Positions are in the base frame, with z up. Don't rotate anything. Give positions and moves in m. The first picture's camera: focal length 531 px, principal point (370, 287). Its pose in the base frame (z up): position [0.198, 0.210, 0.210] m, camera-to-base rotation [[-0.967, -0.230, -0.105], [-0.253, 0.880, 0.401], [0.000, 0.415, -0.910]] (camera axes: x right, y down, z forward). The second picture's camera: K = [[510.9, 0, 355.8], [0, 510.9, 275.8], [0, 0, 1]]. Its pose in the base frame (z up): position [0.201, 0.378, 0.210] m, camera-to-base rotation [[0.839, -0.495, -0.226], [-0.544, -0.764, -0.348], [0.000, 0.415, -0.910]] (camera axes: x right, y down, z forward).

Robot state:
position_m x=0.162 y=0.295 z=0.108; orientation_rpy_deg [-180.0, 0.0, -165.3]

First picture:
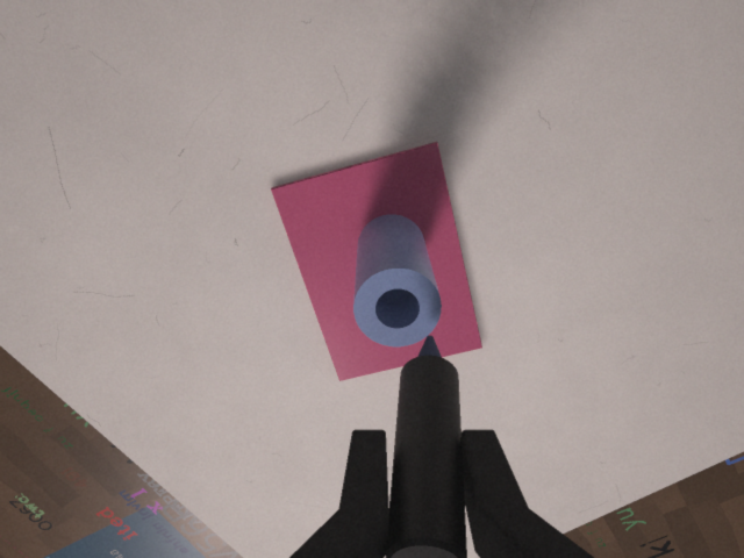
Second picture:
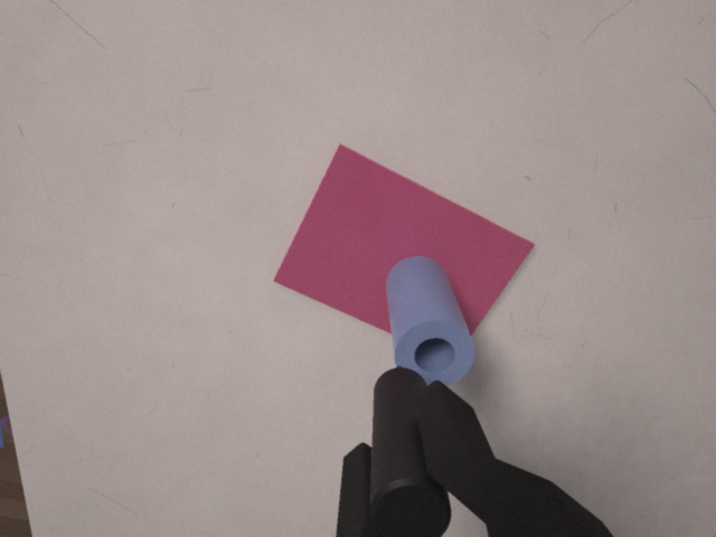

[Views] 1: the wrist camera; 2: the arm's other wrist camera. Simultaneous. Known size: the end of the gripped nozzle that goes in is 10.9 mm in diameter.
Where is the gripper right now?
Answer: x=0.162 y=0.295 z=0.108

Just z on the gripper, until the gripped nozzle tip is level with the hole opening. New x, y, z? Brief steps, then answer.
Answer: Now at x=0.162 y=0.295 z=0.108
Move by x=0.000 y=0.000 z=-0.005
x: 0.162 + 0.000 = 0.162
y: 0.295 + 0.000 = 0.295
z: 0.108 - 0.005 = 0.103
Answer: x=0.162 y=0.295 z=0.103

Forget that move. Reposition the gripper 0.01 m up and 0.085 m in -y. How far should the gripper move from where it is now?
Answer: x=0.000 y=-0.085 z=0.010
